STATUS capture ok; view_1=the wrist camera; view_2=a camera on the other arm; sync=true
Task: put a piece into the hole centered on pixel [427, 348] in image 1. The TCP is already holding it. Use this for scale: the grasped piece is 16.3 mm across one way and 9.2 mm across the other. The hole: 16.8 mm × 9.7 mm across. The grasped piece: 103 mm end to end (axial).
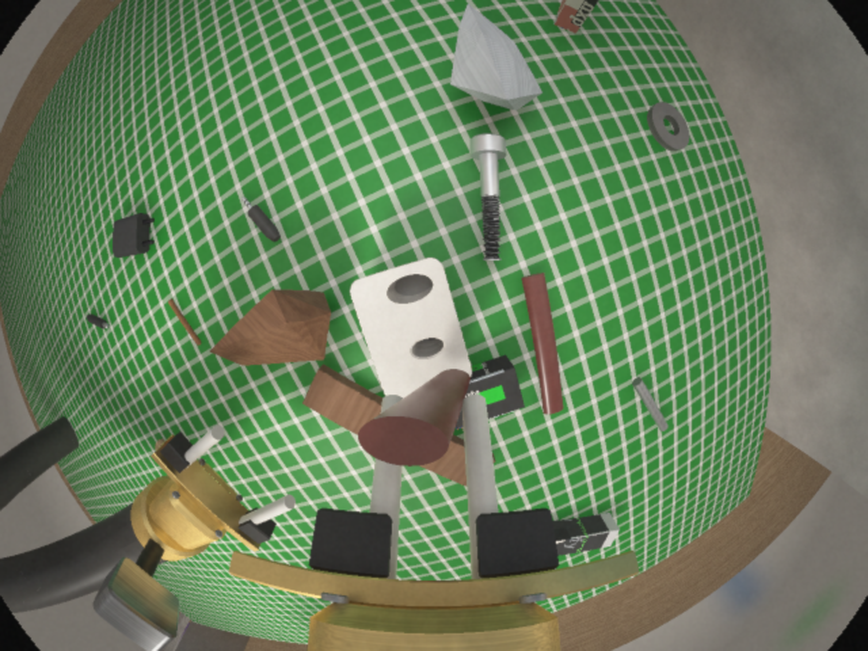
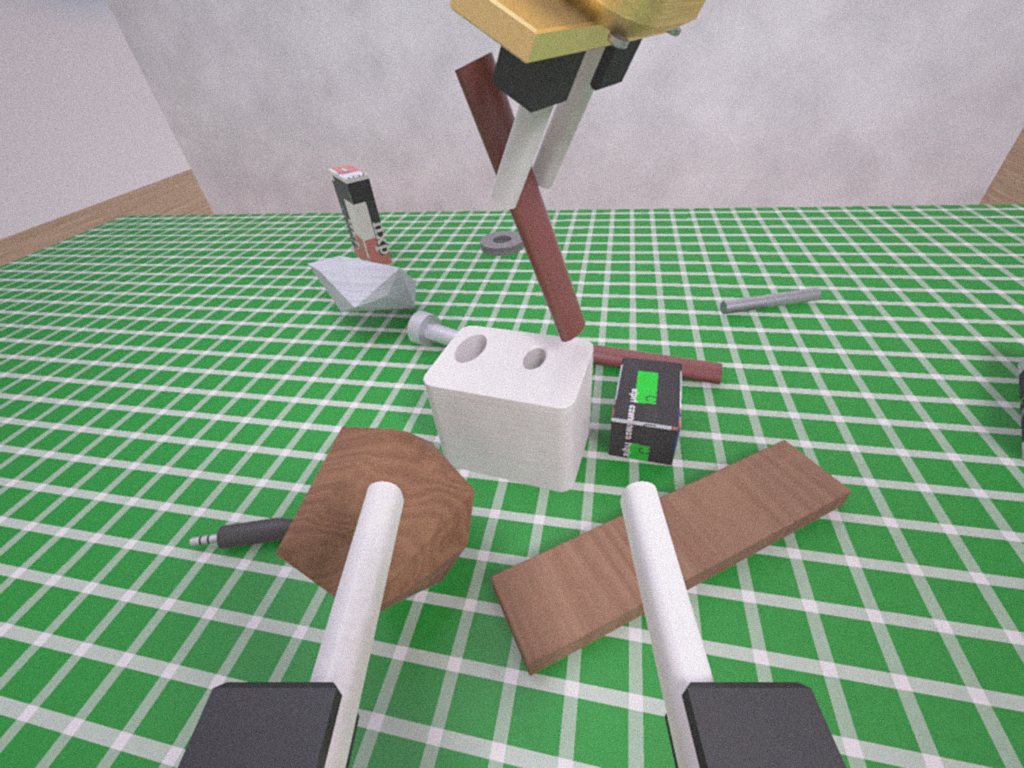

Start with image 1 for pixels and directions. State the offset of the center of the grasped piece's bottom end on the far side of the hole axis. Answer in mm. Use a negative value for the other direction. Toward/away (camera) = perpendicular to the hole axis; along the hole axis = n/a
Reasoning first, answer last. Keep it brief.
Image 1: leading end at (453, 378), hole at (427, 348)
Image 2: leading end at (573, 330), hole at (534, 356)
Let g be the gap along the axis, d the offset away from image 1's camera, and s the offset to the right in image 1
s ≈ 12.2 mm
In image 1 it looks 13.8 mm out along the axis: 0.28 g + 0.95 d - 0.13 s = 13.8
In image 2 it looks 10.5 mm out along the axis: 0.81 g - 0.31 d + 0.5 s = 10.5
Solving: g = 10.5 mm, d = 13.1 mm
Answer: +13.1
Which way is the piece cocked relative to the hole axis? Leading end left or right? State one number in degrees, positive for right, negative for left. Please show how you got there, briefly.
Leading end at (453, 378)
50 mm back along its center line: (440, 394)
If it were straight, that would be at (462, 431)
The difference has a component of 19.6 px left
At about 2.97 px/mm, that's 19.6 / 2.97 = 6.6 mm
Its back end leans asin(6.6 / 50) = 8° that way, so its leading end points right
Answer: +8
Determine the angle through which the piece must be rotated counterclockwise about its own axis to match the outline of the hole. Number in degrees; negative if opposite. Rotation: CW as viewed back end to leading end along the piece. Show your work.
Across its leading end, its midline runs from (437, 377) to (470, 378)
Matched to the hole, that would run from (438, 382) to (469, 374)
So it's rolled about 16° clockwise
Answer: +16
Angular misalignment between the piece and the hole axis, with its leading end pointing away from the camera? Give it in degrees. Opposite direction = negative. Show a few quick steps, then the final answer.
Leading end at (453, 378)
50 mm back along its center line: (440, 394)
If it were straight, that would be at (462, 431)
The difference has a component of 35.0 px towards the camera
At about 2.58 px/mm, that's 35.0 / 2.58 = 13.6 mm
Its back end leans asin(13.6 / 50) = 16° that way, so its leading end points away from the camera
Answer: +16
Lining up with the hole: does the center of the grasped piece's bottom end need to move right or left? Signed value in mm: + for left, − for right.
+12.2
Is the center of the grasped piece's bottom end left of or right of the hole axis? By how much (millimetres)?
12.2 mm right
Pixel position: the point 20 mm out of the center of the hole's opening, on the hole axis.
(426, 360)
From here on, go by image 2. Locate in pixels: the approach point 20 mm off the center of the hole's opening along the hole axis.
(532, 318)
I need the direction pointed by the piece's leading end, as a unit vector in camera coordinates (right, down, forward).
[0.38, 0.73, 0.57]
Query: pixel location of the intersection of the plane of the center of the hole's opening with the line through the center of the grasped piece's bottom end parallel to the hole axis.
(572, 349)
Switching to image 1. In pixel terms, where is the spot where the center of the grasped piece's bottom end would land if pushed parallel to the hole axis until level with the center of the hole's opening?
(452, 370)
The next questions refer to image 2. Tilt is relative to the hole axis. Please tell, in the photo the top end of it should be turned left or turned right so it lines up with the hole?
right
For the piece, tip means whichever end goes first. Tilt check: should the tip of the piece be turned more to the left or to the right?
left
